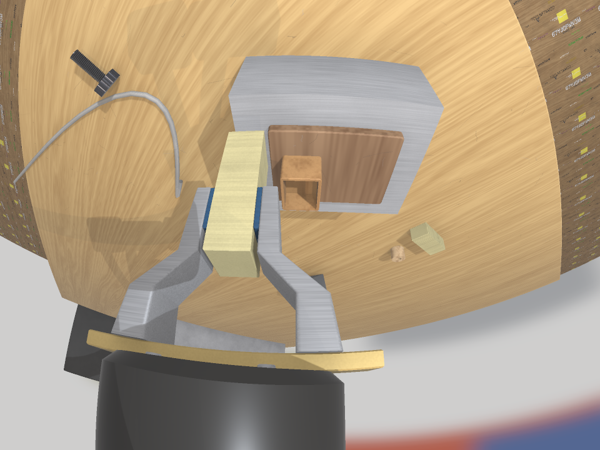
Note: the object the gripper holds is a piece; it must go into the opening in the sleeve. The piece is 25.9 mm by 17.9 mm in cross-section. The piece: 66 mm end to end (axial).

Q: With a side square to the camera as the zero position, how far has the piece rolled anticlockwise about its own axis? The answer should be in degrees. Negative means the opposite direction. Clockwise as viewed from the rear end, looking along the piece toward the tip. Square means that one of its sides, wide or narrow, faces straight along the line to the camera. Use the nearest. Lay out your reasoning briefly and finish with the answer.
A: Across its tip, its midline runs from (233, 150) to (266, 149)
Square to the camera, that would run from (232, 147) to (266, 152)
So it's rolled about 14° anticlockwise
So: +14
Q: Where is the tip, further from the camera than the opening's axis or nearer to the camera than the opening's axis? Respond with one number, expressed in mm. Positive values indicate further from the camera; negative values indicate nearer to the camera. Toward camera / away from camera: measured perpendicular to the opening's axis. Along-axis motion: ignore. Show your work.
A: Tip at (249, 149), opening at (300, 196)
Gap along the axis ≈ 3.5 mm
Pushed straight in, it lands at (250, 145)
Its miss has a component of 44.9 px nearer to the camera
Scale that way ≈ 1.14 px/mm
Offset = 44.9 / 1.14 = 39.4 mm
So: -39.4
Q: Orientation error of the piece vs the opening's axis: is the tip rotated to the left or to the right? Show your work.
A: Tip at (249, 149)
50 mm back along its center line: (237, 230)
If it were straight, that would be at (232, 230)
The difference has a component of 4.7 px to the right
At about 2.32 px/mm, that's 4.7 / 2.32 = 2.0 mm
Its rear end leans asin(2.0 / 50) = 2° that way, so its tip points to the left
So: left
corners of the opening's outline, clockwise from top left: (283, 180), (318, 181), (316, 209), (284, 208)
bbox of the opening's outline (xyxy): [283, 180, 318, 209]
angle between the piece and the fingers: 0°
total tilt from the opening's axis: 2°
